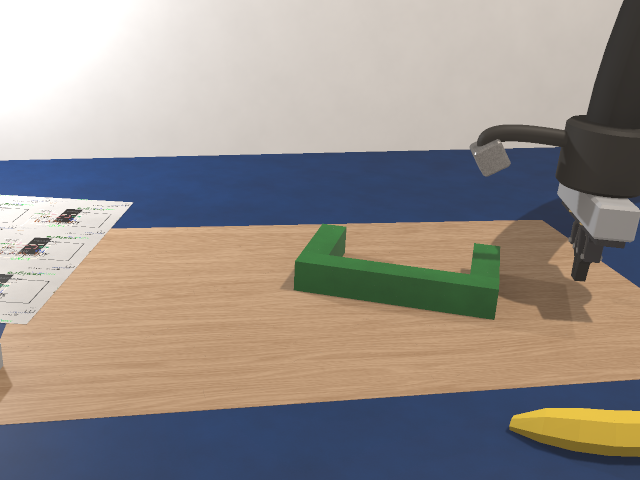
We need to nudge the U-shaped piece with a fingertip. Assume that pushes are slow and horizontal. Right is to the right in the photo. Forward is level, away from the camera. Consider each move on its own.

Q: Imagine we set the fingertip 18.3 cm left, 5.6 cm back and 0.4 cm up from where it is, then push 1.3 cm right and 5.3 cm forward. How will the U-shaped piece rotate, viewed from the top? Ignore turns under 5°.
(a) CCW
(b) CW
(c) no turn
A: b

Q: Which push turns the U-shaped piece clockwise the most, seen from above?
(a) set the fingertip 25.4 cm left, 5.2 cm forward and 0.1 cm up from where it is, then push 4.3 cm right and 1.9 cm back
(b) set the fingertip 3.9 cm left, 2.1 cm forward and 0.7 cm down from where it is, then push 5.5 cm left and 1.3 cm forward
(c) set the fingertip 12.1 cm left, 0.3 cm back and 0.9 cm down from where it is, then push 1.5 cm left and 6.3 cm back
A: (c)

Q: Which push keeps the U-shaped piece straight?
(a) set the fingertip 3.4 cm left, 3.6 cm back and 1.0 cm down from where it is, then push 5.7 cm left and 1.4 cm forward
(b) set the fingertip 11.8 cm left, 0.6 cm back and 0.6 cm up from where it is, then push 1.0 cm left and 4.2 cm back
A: (a)

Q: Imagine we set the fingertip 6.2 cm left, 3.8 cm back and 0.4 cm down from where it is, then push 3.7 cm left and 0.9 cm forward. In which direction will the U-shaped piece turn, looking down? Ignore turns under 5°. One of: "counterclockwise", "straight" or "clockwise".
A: straight

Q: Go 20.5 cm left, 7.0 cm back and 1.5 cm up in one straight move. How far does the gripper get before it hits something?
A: About 7.5 cm

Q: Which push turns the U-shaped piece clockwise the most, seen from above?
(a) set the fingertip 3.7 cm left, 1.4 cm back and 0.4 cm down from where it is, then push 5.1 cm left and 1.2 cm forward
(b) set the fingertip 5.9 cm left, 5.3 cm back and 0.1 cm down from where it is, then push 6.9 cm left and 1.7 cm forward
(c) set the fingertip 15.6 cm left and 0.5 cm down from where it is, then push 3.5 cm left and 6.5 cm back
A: (b)

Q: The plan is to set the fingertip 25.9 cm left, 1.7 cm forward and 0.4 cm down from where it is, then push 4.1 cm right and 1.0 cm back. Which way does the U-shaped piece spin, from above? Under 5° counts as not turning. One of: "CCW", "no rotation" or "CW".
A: no rotation

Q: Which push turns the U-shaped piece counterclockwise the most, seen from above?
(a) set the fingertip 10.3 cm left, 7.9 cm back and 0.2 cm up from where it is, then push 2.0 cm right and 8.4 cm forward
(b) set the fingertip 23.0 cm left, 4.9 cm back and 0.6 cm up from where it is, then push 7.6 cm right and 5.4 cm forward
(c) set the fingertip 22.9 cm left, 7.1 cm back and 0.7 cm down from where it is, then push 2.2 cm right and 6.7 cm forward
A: (a)

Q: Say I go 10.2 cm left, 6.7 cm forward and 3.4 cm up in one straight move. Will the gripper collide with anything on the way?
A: No
